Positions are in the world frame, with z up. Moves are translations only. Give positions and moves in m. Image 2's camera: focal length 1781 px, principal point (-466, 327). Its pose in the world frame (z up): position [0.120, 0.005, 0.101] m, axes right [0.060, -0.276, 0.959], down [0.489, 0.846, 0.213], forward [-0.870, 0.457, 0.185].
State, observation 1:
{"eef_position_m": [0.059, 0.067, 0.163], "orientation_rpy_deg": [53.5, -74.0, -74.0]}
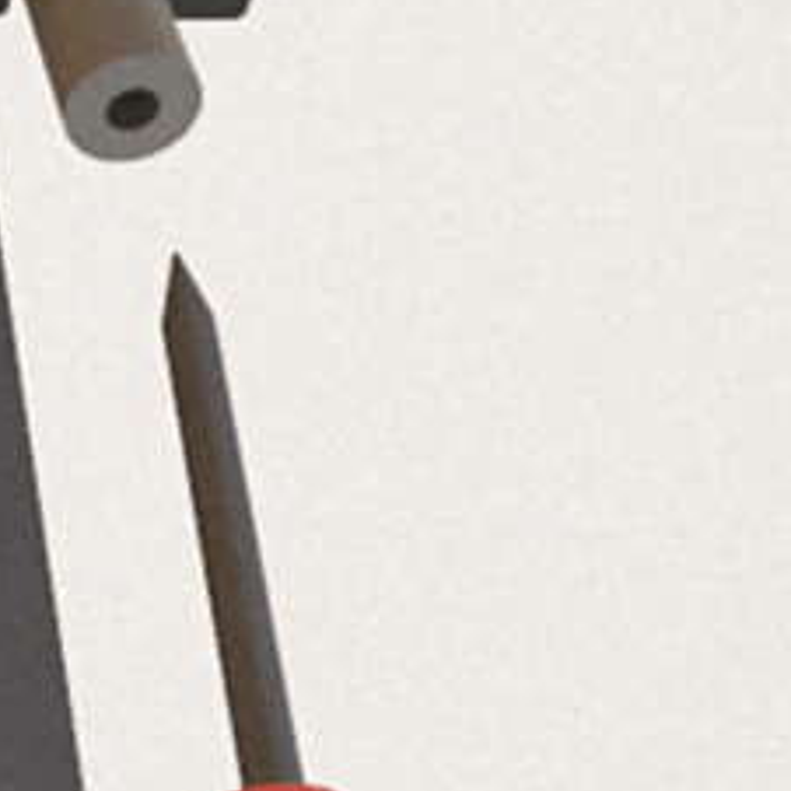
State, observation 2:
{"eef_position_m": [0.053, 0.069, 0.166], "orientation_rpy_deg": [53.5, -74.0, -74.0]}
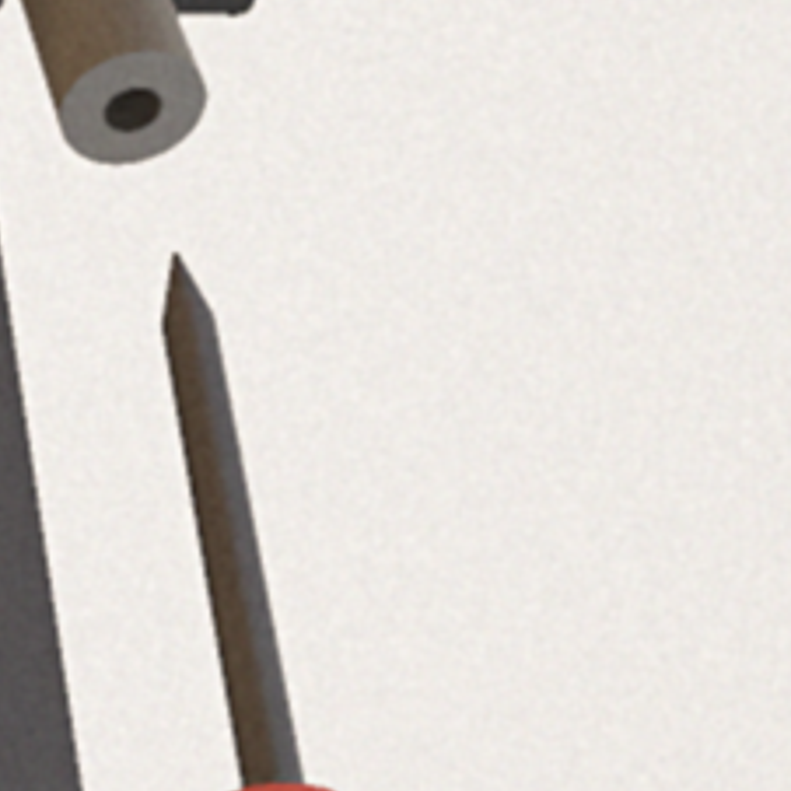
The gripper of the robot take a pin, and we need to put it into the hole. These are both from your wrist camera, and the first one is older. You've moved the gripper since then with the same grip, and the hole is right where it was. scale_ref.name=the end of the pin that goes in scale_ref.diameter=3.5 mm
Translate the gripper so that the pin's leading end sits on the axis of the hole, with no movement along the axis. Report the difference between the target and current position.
[0.001, -0.002, -0.001]
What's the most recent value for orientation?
[53.5, -74.0, -74.0]
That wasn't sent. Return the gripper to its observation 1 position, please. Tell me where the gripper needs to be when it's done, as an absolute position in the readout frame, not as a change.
[0.059, 0.067, 0.163]
